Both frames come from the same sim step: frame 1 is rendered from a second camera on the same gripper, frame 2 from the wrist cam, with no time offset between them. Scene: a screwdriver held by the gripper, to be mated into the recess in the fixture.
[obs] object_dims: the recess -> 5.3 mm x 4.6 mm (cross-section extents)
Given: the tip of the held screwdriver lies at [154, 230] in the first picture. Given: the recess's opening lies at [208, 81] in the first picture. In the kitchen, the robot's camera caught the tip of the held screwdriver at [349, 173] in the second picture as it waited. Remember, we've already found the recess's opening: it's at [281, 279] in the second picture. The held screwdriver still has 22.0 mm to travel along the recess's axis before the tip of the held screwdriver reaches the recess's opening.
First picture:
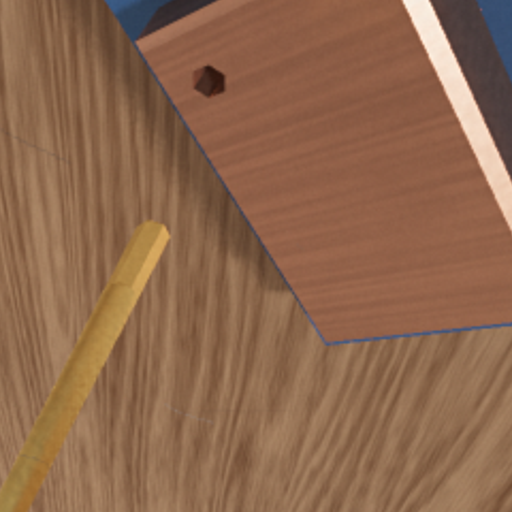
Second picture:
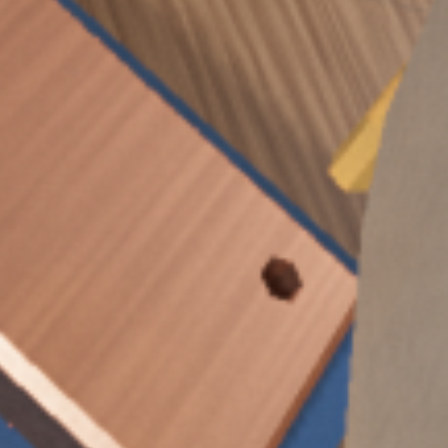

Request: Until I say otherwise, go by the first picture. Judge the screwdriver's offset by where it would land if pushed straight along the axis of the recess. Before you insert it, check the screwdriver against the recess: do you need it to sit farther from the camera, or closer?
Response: Farther
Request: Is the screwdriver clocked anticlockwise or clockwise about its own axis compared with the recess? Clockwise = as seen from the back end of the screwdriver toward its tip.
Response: Anticlockwise
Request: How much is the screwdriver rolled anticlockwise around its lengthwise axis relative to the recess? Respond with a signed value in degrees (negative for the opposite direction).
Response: 16
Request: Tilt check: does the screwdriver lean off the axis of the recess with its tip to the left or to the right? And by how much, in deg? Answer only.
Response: Left, 7°
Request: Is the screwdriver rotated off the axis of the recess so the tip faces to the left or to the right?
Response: Left
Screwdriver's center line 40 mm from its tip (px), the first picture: [21, 486]
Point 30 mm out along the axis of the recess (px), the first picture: [87, 259]
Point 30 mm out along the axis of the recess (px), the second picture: [440, 142]
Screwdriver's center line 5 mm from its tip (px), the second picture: [371, 146]
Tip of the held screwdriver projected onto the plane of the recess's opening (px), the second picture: [236, 273]
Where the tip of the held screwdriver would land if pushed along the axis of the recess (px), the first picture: [244, 98]
